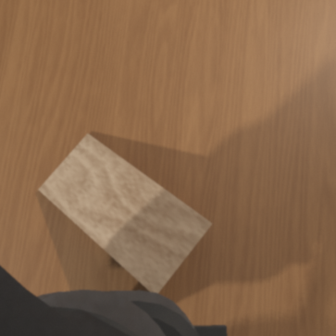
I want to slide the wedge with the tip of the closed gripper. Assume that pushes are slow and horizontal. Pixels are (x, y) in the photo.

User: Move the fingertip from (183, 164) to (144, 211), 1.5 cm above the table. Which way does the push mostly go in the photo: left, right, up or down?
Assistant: down

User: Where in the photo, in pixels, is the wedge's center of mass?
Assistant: (136, 221)

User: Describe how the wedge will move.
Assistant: It slides along with almost no turn.
